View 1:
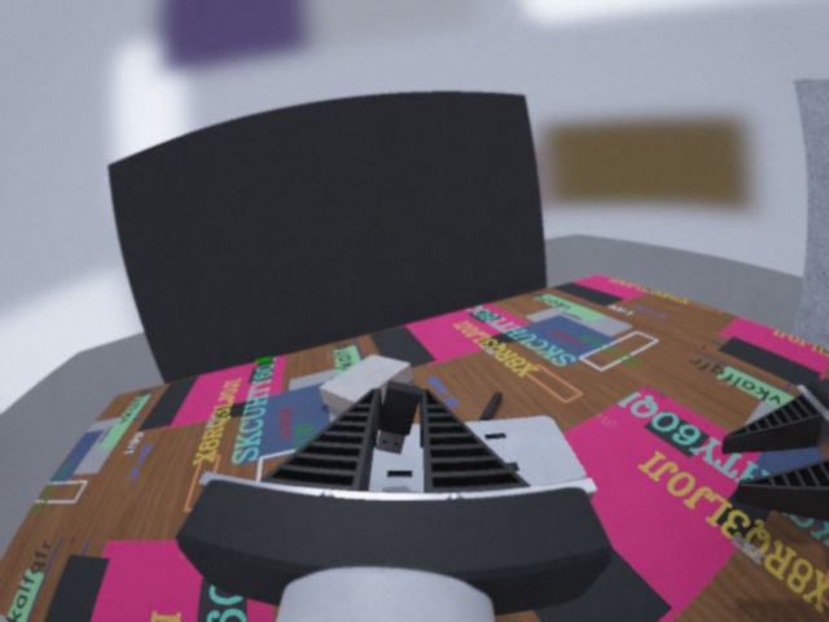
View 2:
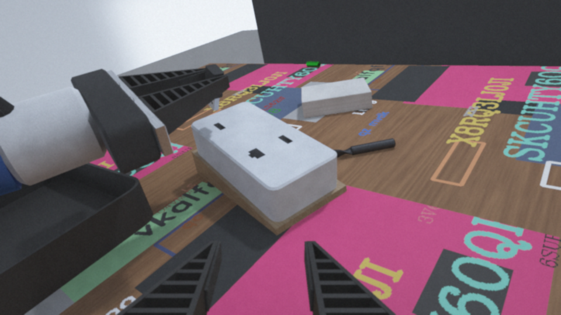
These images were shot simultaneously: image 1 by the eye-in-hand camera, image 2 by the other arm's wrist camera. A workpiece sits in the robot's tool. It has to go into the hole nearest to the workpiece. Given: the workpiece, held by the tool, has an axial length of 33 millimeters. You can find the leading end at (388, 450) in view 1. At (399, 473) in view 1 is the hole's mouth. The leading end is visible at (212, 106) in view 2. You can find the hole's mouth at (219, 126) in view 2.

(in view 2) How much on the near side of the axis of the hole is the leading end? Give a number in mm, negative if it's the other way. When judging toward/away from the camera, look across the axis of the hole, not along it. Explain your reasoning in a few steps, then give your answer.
View 2: leading end at (212, 106), hole at (219, 126)
View 1: leading end at (388, 450), hole at (399, 473)
Let g be the gap along the axis, d the offset away from view 2's camera, and s the offset to the right in view 2
s ≈ -2.0 mm
In view 2 it looks 16.6 mm out along the axis: 0.88 g + 0.48 d = 16.6
In view 1 it looks -4.8 mm across the axis (right is positive): -0.91 d + 0.42 s = -4.8
Solving: g = 16.5 mm, d = 4.4 mm
Final answer: -4.4
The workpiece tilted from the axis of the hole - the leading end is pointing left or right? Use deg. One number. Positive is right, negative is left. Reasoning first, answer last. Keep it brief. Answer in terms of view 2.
Leading end at (212, 106)
30 mm back along its center line: (214, 73)
If it were straight, that would be at (205, 71)
The difference has a component of 8.9 px right
At about 1.33 px/mm, that's 8.9 / 1.33 = 6.7 mm
Its tail end leans asin(6.7 / 30) = 13° that way, so its leading end points left
Final answer: -13
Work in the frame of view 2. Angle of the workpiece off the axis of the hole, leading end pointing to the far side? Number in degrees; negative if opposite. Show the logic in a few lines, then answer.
Leading end at (212, 106)
30 mm back along its center line: (214, 73)
If it were straight, that would be at (205, 71)
The difference has a component of 2.3 px to the near side
At about 0.47 px/mm, that's 2.3 / 0.47 = 4.9 mm
Its tail end leans asin(4.9 / 30) = 9° that way, so its leading end points to the far side
Final answer: 9
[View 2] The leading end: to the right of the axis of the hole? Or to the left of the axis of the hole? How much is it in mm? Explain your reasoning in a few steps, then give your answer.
Leading end at (212, 106), hole at (219, 126)
Gap along the axis ≈ 16.6 mm
Pushed straight in, it lands at (216, 124)
Its miss has a component of 2.4 px left
Scale that way ≈ 1.22 px/mm
Offset = 2.4 / 1.22 = 2.0 mm
Final answer: Left, 2.0 mm
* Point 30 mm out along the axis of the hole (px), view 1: (398, 428)
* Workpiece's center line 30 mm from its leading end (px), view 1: (402, 394)
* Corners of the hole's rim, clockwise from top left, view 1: (387, 470), (412, 470), (412, 477), (386, 477)
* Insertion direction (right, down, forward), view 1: [0.00, 0.95, 0.31]
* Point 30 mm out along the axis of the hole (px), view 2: (212, 93)
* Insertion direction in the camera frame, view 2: [0.09, 0.81, 0.57]
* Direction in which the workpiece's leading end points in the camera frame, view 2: [-0.17, 0.74, 0.65]
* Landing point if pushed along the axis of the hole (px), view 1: (390, 474)
